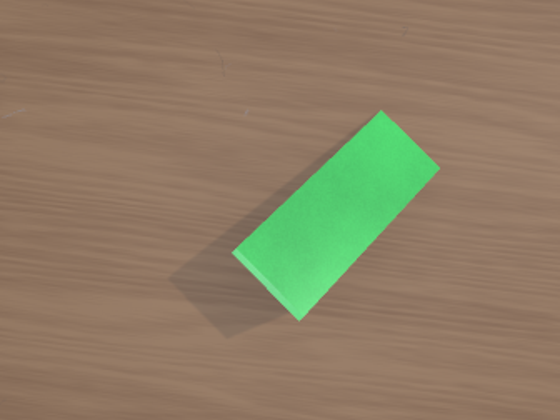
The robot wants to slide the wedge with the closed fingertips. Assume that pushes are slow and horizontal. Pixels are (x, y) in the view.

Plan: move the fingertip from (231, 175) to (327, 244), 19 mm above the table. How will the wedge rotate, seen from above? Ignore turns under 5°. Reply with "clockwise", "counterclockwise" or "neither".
counterclockwise
